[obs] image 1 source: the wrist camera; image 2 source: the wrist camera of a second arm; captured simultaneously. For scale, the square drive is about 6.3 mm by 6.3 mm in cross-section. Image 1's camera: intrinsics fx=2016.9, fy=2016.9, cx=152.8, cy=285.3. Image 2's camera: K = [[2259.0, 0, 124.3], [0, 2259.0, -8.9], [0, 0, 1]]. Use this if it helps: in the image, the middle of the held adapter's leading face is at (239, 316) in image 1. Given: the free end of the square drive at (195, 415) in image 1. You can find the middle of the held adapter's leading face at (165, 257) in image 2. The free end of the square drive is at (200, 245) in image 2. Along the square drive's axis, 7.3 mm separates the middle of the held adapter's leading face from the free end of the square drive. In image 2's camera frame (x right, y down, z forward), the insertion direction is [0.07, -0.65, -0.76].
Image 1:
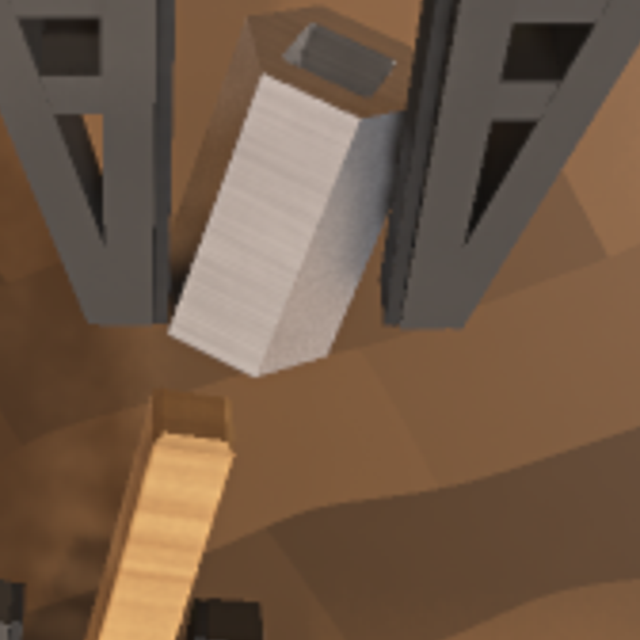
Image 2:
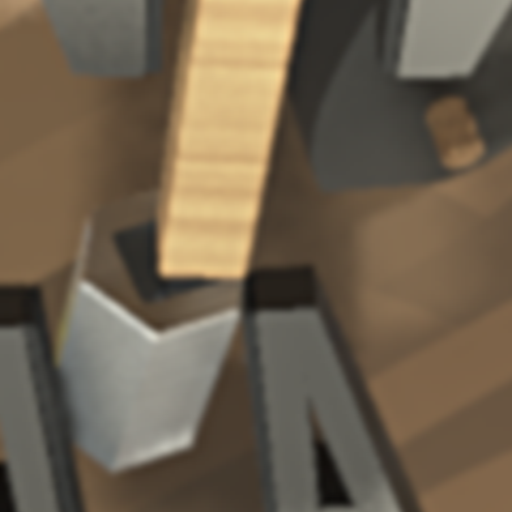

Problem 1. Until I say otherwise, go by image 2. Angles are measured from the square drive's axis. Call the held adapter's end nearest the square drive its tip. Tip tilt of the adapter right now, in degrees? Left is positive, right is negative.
-5°
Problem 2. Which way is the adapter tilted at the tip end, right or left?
Right
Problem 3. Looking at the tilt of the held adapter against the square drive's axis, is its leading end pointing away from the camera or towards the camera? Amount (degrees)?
3° towards
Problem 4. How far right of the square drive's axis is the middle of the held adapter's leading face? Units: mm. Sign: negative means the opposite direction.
-2
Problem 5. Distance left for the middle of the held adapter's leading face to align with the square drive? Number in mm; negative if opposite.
-2
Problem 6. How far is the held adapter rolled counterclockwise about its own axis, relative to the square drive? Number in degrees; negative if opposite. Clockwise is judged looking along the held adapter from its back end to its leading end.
-24
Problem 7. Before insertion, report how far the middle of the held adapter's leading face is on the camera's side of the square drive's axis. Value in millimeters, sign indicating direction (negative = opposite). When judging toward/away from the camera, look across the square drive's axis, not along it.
-3
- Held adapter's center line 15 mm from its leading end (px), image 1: (301, 157)
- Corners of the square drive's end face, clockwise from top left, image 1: (161, 386), (228, 396), (229, 444), (161, 434)
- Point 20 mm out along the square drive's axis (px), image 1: (254, 215)
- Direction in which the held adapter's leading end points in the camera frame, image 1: [-0.27, 0.76, 0.59]
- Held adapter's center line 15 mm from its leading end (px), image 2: (136, 348)
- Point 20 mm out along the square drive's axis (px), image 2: (177, 384)
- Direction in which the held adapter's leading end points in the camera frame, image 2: [0.15, -0.60, -0.79]
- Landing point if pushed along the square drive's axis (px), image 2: (173, 203)
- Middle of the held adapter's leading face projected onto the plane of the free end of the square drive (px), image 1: (219, 385)
